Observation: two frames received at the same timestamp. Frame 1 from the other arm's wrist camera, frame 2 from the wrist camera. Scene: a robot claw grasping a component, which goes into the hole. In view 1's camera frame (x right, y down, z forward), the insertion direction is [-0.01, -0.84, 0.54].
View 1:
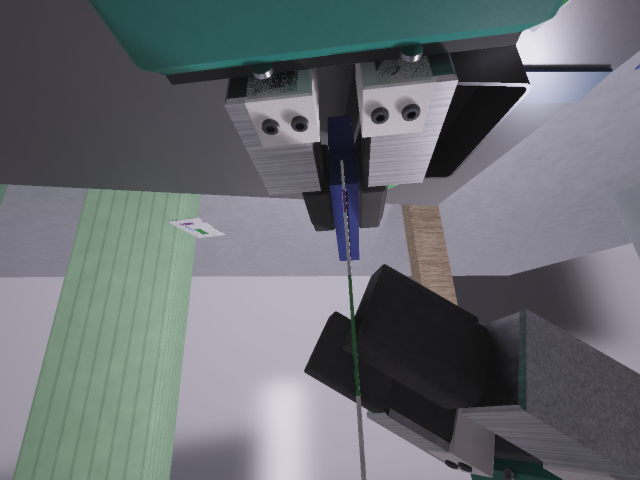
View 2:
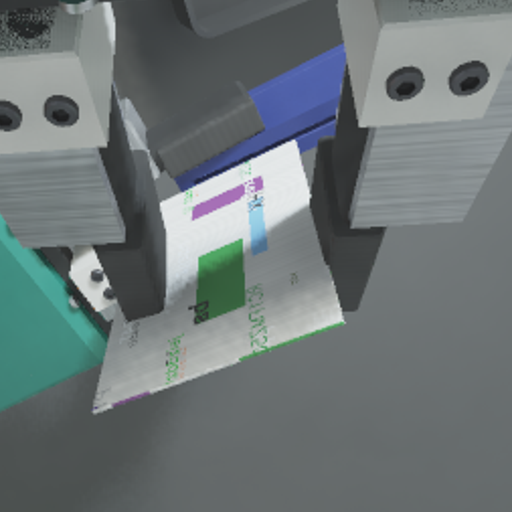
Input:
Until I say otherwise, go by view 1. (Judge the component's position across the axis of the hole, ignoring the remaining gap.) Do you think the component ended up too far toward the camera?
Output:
Yes

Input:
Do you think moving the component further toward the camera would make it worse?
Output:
Yes

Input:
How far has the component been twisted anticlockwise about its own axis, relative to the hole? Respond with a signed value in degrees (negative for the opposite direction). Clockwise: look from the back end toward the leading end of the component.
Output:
0.3

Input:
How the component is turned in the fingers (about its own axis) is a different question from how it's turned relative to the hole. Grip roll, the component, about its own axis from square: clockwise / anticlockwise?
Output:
anticlockwise

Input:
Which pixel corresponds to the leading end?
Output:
(345, 208)

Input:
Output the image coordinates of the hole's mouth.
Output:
(347, 229)

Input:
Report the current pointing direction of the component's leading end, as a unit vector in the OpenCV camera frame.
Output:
[-0.01, -0.84, 0.54]

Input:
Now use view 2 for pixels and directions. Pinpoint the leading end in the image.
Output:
(213, 178)

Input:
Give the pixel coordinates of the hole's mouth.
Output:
(274, 146)

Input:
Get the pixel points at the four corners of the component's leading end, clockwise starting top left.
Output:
(141, 211), (290, 141), (291, 143), (143, 213)

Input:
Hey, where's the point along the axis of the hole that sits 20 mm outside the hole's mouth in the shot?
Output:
(279, 174)

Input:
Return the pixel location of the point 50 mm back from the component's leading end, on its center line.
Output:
(211, 268)

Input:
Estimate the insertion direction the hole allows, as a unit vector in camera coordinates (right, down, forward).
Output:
[0.04, -0.61, 0.80]

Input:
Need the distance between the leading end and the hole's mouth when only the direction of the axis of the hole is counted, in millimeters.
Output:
3 mm

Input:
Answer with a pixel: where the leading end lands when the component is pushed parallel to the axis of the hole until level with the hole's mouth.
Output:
(213, 175)

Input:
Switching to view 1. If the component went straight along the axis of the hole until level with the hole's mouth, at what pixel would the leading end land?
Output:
(345, 203)

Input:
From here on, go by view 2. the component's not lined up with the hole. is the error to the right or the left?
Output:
to the left

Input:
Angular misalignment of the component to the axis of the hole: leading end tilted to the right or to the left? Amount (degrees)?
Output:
0.0°
